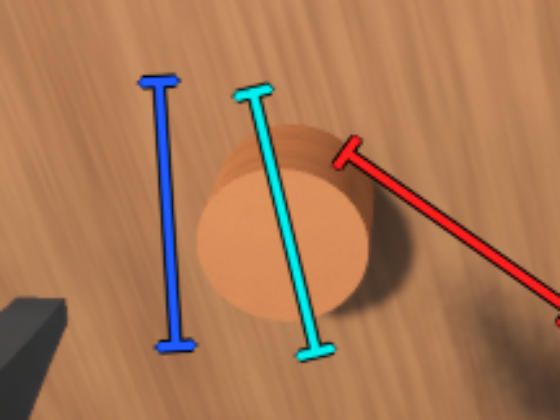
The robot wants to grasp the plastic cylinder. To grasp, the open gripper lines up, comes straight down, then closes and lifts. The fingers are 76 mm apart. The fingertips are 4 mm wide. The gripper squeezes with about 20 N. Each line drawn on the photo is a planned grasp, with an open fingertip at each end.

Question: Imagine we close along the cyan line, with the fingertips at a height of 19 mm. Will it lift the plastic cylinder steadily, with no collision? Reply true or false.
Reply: true
